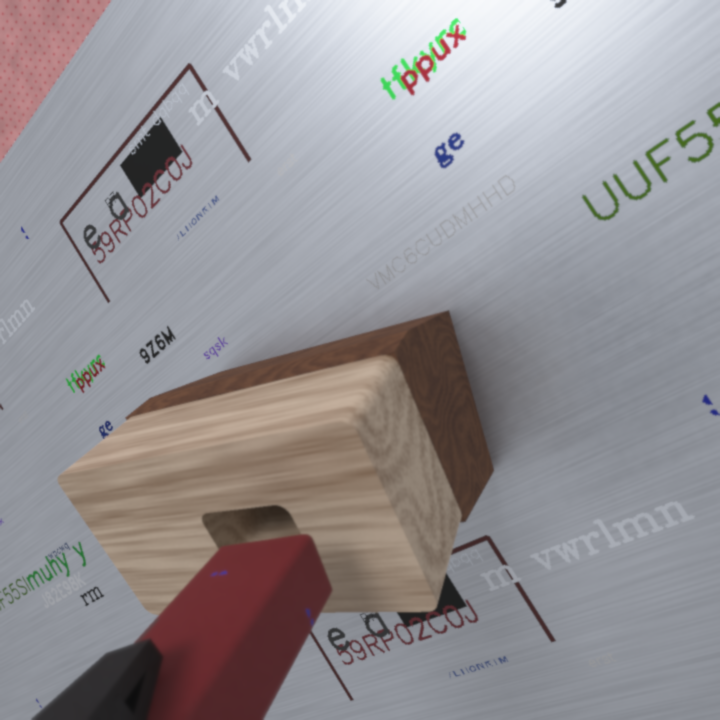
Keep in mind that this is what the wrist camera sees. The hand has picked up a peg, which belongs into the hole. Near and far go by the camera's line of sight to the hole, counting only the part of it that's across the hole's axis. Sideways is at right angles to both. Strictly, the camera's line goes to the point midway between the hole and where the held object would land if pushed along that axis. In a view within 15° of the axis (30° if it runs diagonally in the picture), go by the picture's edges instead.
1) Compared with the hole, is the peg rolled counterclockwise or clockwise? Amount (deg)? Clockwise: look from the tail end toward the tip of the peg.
0°

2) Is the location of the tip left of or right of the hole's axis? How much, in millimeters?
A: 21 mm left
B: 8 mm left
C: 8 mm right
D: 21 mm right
C

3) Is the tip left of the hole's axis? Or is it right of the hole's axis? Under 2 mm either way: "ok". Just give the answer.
right

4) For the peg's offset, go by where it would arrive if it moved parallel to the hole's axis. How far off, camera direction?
12 mm too close to the camera.

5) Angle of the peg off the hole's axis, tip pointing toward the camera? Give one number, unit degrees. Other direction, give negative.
-11

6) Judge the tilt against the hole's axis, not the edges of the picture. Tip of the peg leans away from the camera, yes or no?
Yes
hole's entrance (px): [255, 538]
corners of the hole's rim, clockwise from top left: [197, 514], [284, 503], [317, 563], [230, 568]
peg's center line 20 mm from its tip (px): [231, 629]
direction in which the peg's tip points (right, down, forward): [0.30, -0.28, 0.91]
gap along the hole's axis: 14 mm
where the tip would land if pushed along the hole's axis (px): [298, 530]
